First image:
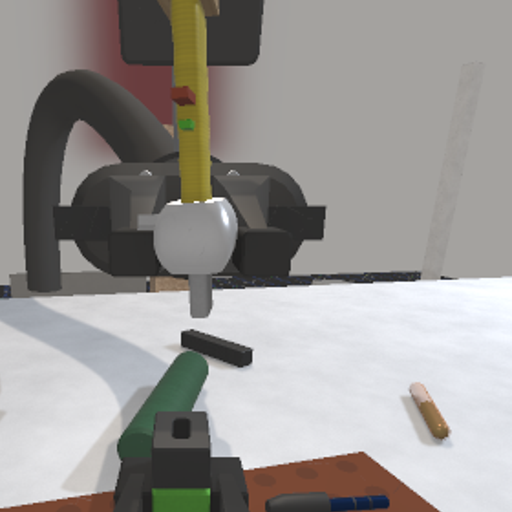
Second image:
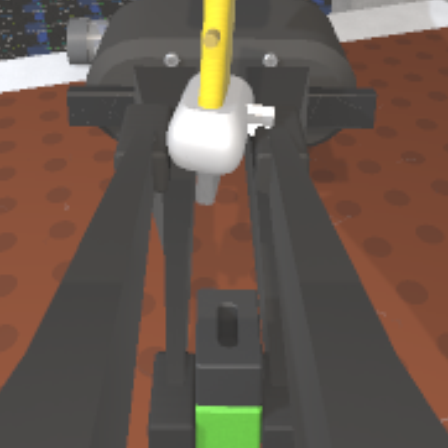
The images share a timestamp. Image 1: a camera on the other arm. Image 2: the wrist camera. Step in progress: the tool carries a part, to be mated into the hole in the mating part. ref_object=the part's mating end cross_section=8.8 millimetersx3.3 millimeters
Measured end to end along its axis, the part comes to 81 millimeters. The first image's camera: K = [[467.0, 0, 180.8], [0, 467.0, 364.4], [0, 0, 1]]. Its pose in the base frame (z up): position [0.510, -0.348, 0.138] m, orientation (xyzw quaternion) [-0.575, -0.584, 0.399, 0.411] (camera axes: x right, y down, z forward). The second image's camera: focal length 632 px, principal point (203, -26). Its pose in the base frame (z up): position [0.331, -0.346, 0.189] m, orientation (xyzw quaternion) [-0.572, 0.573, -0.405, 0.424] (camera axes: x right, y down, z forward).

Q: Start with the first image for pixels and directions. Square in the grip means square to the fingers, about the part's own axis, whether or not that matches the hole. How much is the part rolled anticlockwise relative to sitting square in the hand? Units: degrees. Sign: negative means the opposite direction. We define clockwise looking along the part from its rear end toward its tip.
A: -10
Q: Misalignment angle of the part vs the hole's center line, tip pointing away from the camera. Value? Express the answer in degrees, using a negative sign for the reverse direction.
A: 2
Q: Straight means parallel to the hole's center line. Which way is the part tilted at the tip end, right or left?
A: Right
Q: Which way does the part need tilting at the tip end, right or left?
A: Left
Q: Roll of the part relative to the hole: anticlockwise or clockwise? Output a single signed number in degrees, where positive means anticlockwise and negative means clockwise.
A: -10
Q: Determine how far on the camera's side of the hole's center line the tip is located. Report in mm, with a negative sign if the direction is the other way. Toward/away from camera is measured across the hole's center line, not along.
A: 4.2
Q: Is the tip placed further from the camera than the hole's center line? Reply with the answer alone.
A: no
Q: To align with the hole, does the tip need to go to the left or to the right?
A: left
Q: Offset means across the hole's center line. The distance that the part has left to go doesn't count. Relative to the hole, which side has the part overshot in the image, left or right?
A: Right
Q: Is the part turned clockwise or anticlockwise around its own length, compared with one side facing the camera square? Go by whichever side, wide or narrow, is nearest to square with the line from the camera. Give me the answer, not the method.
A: clockwise
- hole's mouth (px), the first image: (181, 427)
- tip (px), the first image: (201, 311)
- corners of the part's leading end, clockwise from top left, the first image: (196, 306), (212, 305), (207, 318), (190, 318)
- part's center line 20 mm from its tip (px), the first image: (197, 197)
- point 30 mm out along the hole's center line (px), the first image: (181, 287)
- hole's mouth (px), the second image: (228, 324)
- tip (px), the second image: (207, 189)
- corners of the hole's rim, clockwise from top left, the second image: (217, 304), (237, 304), (239, 346), (218, 346)
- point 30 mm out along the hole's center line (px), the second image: (230, 187)
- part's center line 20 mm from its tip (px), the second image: (214, 88)
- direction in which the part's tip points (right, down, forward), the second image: [-0.06, 0.96, 0.29]
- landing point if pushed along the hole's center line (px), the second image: (207, 305)
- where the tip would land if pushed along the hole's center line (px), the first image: (200, 437)
